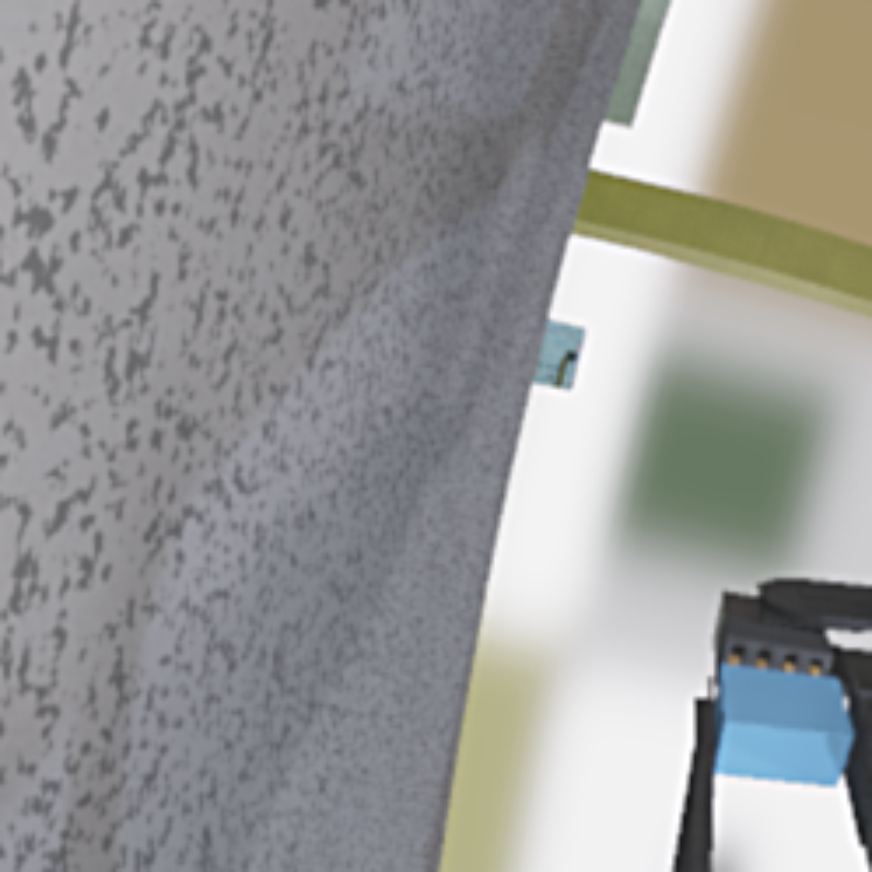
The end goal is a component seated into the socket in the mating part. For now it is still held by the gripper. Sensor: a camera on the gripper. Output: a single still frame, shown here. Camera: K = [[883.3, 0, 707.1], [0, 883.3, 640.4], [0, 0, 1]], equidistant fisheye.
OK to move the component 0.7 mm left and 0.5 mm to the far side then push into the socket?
Not yet. That move goes the wrong way. Tilt the component's back end 3° to the near side, pivoting on its tip. Shift the component 0.7 mm right and 0.5 mm to the far side. Then slide it straight in.
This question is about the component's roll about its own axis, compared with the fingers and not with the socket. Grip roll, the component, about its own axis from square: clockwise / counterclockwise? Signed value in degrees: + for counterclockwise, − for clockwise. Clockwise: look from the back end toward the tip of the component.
-9
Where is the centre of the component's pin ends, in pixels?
[771, 676]
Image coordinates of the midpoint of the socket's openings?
[774, 670]
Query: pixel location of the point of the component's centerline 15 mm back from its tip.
[777, 720]
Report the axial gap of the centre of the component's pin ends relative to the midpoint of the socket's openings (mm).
3.3
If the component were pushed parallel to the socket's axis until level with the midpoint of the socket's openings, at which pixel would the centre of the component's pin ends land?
[770, 668]
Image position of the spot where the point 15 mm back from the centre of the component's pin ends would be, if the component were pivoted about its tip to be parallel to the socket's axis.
[777, 716]
